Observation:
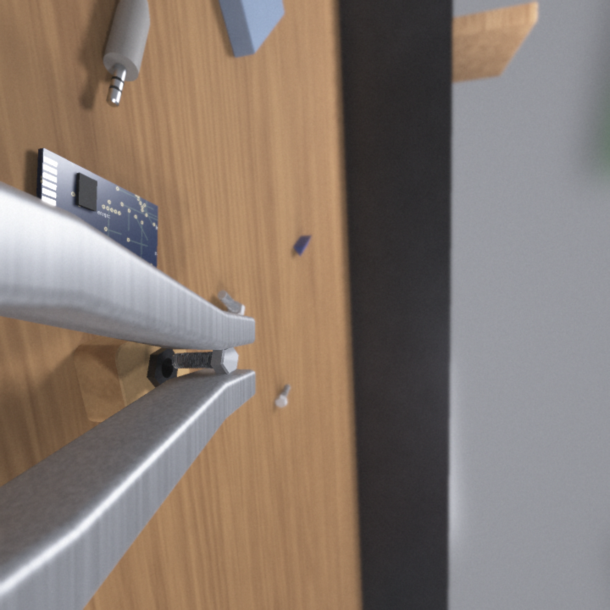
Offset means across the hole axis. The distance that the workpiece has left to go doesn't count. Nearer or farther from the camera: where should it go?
nearer
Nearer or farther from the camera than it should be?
farther
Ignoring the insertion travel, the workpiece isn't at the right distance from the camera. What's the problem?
It's too far from the camera.
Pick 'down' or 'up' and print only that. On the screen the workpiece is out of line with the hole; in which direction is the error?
up
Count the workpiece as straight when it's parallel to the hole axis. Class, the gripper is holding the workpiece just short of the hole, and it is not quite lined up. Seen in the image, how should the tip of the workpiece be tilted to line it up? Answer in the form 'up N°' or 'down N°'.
up 2°
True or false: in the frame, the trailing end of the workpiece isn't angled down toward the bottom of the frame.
True
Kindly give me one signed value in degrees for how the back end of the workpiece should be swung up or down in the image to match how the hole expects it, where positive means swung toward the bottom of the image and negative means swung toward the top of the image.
+2°
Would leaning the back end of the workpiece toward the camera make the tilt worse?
Yes
